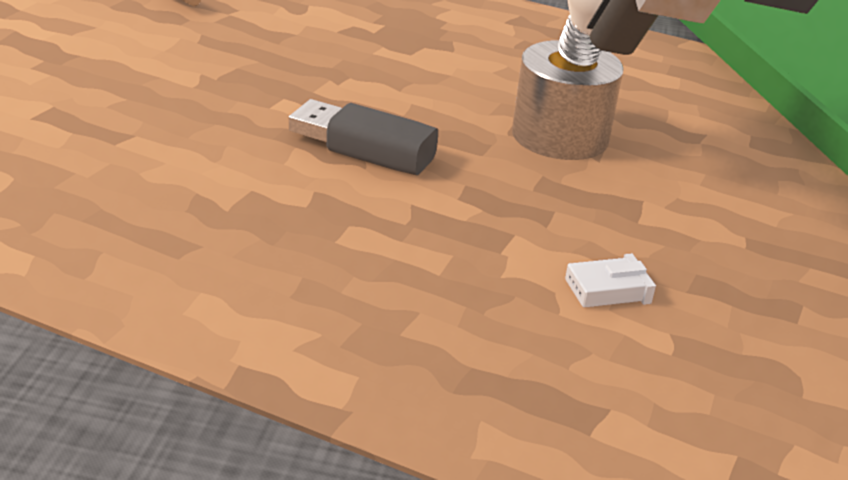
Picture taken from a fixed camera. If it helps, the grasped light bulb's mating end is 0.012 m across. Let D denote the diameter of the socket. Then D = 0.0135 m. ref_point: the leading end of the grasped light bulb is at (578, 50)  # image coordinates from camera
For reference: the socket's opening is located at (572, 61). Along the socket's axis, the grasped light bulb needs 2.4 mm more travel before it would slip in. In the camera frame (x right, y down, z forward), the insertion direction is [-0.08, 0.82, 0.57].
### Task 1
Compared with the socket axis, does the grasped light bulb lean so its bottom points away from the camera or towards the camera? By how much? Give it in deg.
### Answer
Away, 20 degrees
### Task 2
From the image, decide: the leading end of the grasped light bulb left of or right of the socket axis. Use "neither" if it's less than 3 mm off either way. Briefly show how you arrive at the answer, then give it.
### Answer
Bottom at (578, 50), socket at (572, 61)
Gap along the axis ≈ 2.4 mm
Pushed straight in, it lands at (576, 59)
Its miss has a component of 3.5 px right
Scale that way ≈ 3.73 px/mm
Offset = 3.5 / 3.73 = 0.9 mm
=> neither
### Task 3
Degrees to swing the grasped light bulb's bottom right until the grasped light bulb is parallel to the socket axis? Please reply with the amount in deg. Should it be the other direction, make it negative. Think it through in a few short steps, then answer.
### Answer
Bottom at (578, 50)
10 mm back along its center line: (589, 24)
If it were straight, that would be at (584, 15)
The difference has a component of 7.0 px right
At about 3.83 px/mm, that's 7.0 / 3.83 = 1.8 mm
Its upper end leans asin(1.8 / 10) = 10° that way, so its bottom points left
=> 10
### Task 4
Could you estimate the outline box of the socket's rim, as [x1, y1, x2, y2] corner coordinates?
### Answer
[548, 50, 597, 72]
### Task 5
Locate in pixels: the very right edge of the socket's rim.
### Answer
(597, 64)
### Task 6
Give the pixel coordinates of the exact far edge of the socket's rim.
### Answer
(574, 51)
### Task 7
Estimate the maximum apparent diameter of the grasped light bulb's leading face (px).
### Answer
43 px
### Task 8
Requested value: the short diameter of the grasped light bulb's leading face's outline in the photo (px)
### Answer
29 px
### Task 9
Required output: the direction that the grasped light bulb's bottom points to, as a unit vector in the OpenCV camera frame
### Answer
[-0.19, 0.55, 0.82]
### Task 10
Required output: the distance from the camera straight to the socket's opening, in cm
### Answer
30.0 cm
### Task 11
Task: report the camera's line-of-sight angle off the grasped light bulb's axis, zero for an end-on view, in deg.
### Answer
48 degrees
